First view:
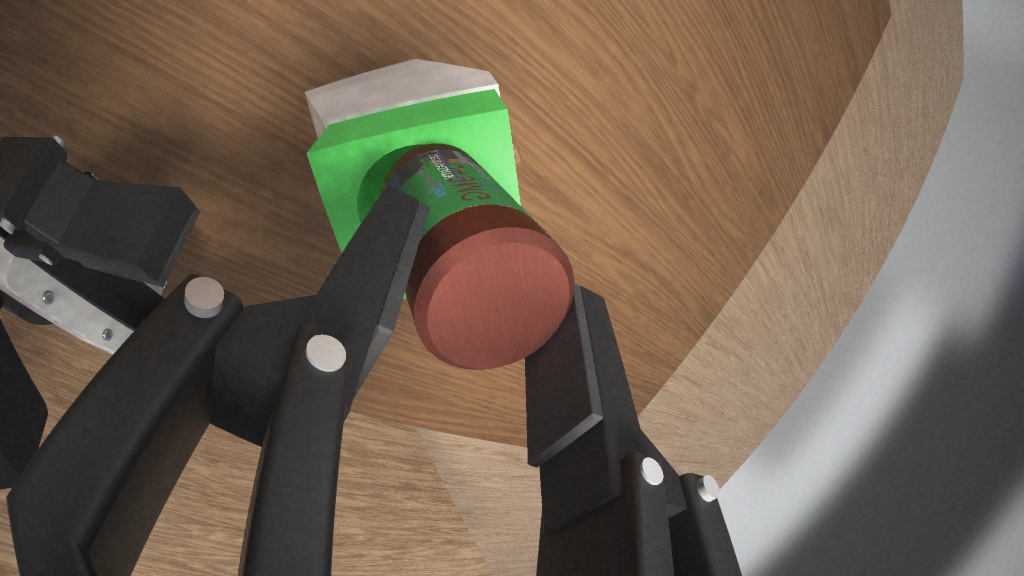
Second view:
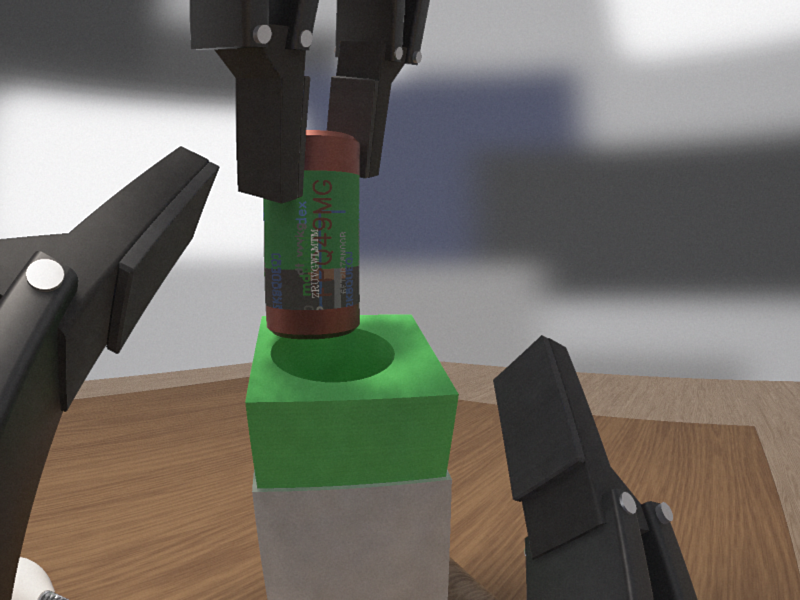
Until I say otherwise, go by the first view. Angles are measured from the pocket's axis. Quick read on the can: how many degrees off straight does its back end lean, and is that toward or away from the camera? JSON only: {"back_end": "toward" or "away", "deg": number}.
{"back_end": "toward", "deg": 4.1}
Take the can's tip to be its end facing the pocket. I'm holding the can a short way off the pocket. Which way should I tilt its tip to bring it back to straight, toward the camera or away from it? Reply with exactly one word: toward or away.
toward
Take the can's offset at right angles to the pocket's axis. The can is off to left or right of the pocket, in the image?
Right
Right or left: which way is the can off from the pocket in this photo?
It's off to the right.
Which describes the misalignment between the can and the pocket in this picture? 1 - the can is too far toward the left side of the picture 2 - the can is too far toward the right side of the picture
2
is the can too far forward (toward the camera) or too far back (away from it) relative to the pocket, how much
too far forward, 7.3 mm
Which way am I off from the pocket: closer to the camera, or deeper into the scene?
Closer to the camera.
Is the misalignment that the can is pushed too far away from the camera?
No
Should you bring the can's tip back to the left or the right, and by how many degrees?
The right, 11.0°
